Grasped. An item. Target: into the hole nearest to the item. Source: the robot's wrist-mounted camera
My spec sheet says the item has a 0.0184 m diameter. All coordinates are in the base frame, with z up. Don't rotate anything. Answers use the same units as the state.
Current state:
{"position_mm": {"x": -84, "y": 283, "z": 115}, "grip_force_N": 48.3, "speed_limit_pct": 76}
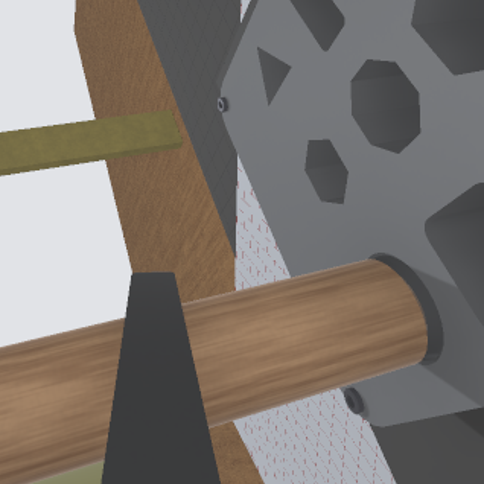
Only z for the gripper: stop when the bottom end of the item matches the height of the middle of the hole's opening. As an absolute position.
{"x": -84, "y": 283, "z": 114}
